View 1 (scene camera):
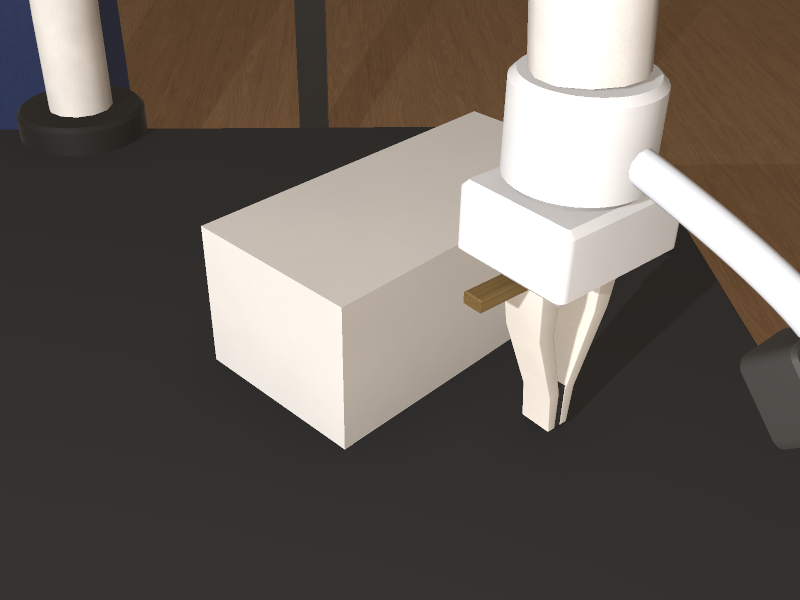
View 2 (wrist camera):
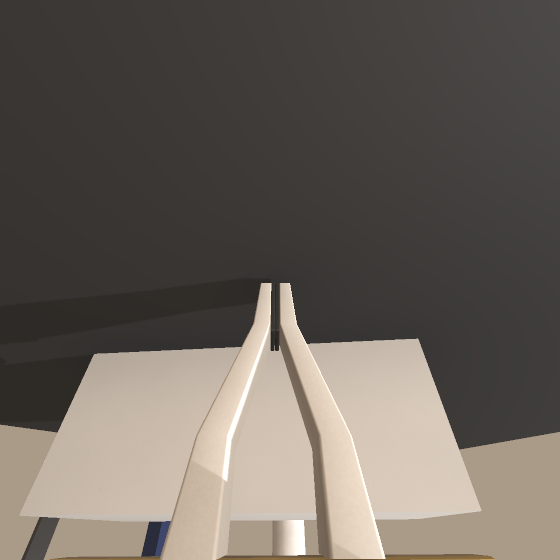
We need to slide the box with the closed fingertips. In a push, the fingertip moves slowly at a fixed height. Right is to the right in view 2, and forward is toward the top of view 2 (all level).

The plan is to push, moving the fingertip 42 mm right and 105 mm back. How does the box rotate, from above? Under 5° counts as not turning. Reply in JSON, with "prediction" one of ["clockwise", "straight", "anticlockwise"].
{"prediction": "clockwise"}
